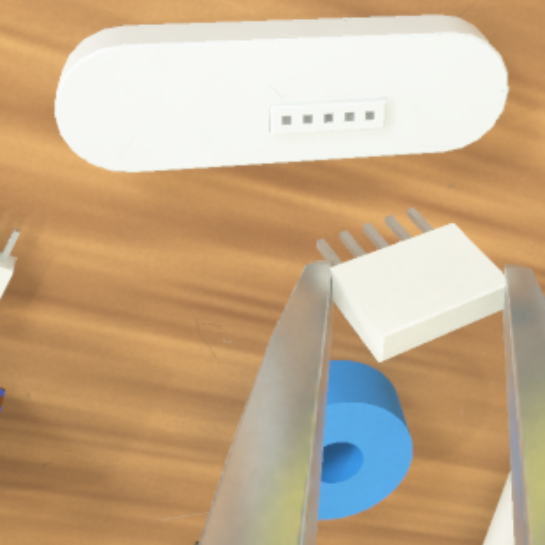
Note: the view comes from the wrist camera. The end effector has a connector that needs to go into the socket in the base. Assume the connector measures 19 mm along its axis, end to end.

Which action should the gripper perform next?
Swing the connector's back end 16 degrees left and 13 degrees towards the camera, pivoting on its leading end. Then guide it straight in.
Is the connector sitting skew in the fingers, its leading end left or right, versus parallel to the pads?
Left
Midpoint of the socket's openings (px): (329, 118)
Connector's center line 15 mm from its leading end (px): (427, 298)
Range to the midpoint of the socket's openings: 15.2 cm
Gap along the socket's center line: 32.2 mm
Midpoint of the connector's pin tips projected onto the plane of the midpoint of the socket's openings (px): (329, 119)
